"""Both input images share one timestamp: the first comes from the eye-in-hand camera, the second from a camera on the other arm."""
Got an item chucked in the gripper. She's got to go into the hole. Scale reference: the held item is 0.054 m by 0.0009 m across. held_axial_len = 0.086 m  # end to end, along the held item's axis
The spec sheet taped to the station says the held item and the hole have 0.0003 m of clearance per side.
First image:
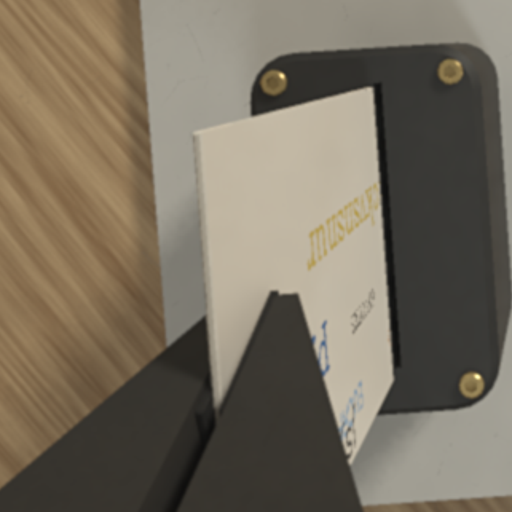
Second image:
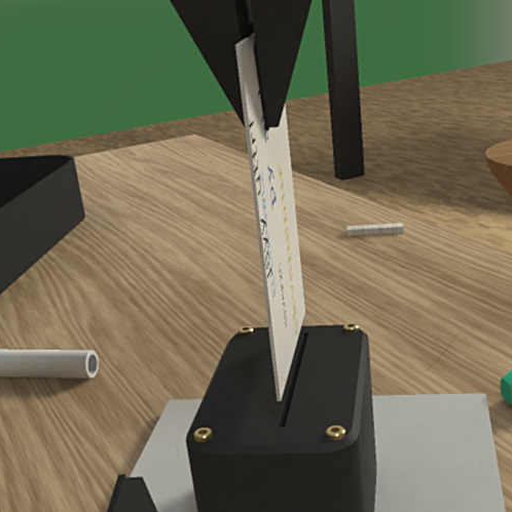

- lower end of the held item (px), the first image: (380, 234)
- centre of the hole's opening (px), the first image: (387, 225)
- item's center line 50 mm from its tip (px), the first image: (311, 308)
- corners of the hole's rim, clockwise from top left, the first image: (373, 86), (381, 86), (401, 363), (393, 364)
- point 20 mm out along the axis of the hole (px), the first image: (366, 247)
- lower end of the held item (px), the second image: (292, 352)
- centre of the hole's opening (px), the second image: (295, 374)
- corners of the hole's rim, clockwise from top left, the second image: (303, 333), (308, 333), (285, 425), (279, 425)
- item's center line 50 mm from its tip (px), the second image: (274, 177)
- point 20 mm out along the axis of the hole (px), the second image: (288, 310)
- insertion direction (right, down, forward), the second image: [0.08, 0.92, 0.39]
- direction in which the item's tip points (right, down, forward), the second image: [0.08, 0.92, 0.39]
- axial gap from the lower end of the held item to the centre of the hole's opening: 7.3 mm
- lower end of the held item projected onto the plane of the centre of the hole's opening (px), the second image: (295, 375)
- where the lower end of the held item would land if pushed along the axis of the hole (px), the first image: (387, 227)

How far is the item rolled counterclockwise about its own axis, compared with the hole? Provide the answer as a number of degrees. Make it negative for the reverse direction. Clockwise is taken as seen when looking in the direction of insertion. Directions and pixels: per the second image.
0.0

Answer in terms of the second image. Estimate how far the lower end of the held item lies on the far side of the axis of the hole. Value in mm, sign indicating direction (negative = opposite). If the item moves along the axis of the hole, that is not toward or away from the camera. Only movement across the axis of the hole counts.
-0.3

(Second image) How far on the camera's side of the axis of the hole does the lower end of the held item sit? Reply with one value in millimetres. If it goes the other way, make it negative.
0.3

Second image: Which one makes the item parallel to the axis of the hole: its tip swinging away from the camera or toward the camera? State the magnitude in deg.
0.0°
